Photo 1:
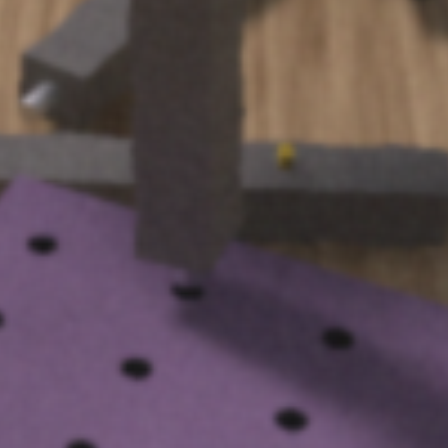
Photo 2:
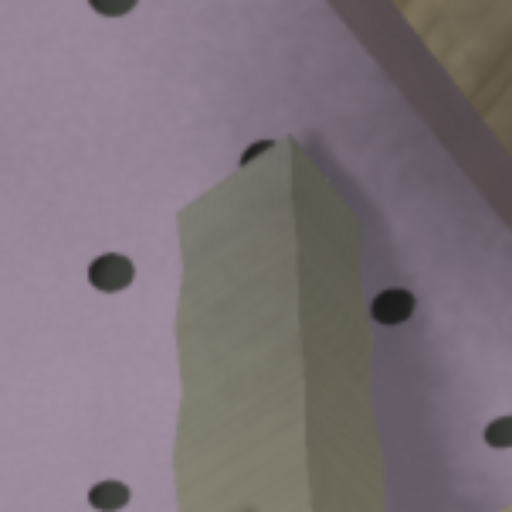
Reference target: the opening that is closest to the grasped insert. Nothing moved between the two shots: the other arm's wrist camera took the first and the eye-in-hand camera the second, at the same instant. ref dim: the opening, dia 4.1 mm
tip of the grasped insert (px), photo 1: x=189, y=277
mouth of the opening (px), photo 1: x=187, y=290
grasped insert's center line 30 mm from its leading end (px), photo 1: x=188, y=78
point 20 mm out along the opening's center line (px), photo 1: x=207, y=163
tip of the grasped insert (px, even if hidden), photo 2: x=267, y=176
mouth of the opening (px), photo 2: x=264, y=161
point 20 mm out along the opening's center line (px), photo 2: x=296, y=309
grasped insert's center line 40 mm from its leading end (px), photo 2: x=279, y=477
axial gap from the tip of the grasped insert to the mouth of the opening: 2.1 mm
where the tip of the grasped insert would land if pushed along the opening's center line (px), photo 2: x=264, y=161
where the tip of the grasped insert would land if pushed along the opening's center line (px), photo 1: x=187, y=290

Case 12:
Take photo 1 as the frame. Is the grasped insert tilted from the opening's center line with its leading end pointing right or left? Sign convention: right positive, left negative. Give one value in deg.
+7

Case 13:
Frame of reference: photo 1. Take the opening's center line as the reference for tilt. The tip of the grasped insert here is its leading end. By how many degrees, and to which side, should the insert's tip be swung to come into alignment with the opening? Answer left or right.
7 degrees, left

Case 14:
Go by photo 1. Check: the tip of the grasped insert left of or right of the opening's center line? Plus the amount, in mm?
0.0 mm
